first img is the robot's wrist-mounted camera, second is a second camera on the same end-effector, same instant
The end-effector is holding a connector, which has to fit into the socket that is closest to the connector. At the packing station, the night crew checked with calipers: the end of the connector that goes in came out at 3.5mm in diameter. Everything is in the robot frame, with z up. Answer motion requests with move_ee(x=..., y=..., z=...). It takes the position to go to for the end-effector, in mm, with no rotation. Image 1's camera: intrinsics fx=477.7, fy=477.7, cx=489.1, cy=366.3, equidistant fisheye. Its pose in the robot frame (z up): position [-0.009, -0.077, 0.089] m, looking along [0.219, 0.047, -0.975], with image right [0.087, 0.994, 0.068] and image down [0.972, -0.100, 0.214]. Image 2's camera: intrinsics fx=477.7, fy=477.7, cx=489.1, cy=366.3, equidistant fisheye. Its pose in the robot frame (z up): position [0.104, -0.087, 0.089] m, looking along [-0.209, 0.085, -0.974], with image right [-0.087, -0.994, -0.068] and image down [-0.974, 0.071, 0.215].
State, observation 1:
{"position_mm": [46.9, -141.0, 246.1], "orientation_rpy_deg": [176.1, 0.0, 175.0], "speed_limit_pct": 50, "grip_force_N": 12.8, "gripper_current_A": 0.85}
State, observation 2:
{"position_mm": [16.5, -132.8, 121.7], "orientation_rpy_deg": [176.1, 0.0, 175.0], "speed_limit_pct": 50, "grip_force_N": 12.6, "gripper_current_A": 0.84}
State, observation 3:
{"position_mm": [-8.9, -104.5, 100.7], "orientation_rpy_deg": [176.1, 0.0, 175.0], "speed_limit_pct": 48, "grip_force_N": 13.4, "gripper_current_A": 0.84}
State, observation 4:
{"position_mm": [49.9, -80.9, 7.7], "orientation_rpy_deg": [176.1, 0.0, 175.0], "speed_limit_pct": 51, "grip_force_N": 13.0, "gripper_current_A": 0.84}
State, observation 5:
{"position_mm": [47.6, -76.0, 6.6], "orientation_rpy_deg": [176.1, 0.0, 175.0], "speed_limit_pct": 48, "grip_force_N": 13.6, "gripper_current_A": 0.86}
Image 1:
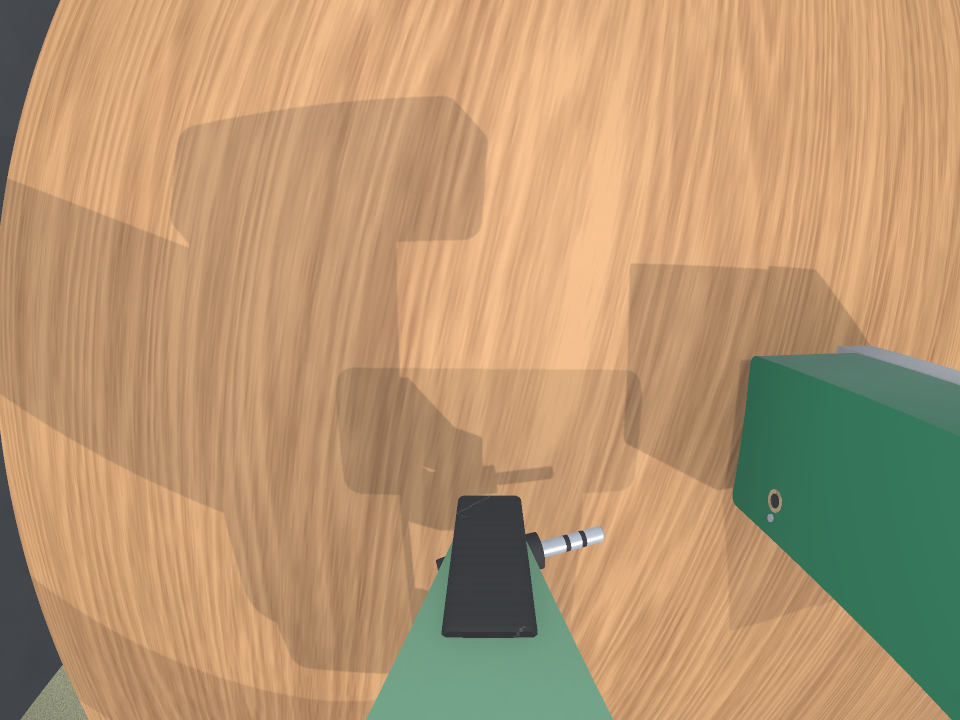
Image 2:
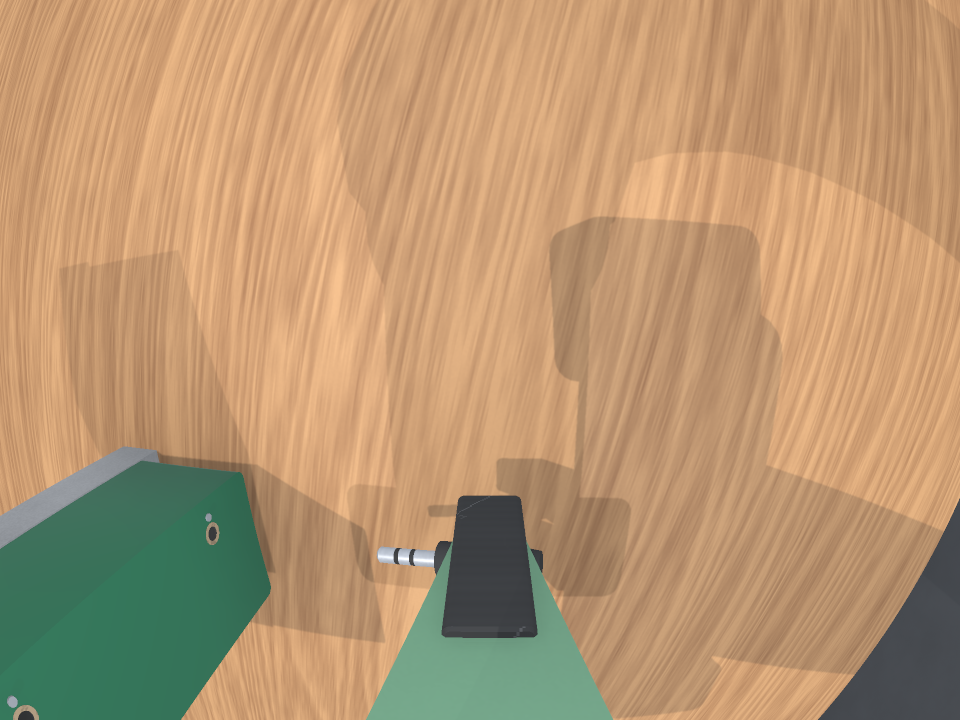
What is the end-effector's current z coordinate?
6.6 mm
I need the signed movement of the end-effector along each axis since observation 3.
[56.5, 28.5, -94.1]
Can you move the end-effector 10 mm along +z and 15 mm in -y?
move_ee(x=47.6, y=-91.0, z=16.6)
